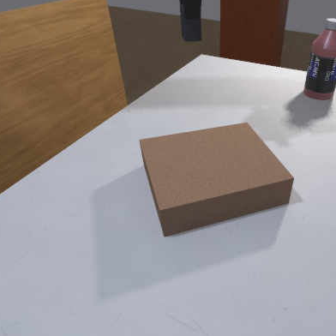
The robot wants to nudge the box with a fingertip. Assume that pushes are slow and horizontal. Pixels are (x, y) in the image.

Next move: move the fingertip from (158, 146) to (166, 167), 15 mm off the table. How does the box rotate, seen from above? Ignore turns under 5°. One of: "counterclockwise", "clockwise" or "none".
counterclockwise
